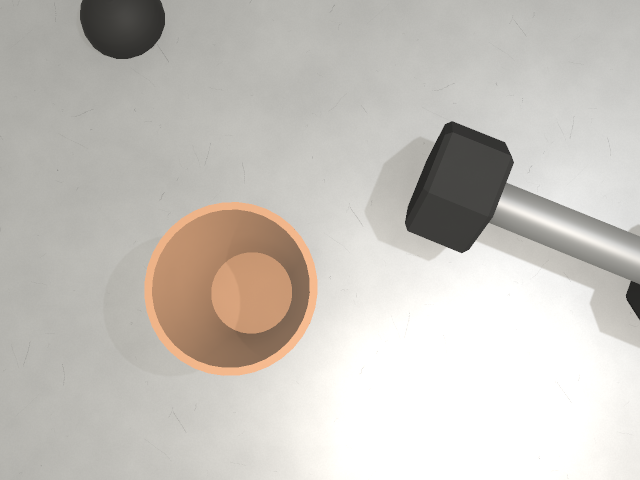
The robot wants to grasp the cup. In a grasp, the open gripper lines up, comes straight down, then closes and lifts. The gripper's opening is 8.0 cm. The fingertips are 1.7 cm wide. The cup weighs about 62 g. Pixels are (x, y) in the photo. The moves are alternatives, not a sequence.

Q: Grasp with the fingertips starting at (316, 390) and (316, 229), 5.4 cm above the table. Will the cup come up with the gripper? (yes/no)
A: no

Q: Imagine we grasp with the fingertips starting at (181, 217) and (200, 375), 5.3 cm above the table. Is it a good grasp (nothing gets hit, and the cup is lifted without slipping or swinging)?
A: Yes

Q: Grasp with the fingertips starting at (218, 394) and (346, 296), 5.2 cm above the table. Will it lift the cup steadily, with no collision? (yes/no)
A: no

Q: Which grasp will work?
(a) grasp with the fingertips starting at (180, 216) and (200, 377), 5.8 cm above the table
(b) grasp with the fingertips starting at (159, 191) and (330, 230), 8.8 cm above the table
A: (a)

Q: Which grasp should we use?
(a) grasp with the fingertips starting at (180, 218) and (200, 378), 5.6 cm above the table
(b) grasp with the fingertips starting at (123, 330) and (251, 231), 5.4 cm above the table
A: (a)
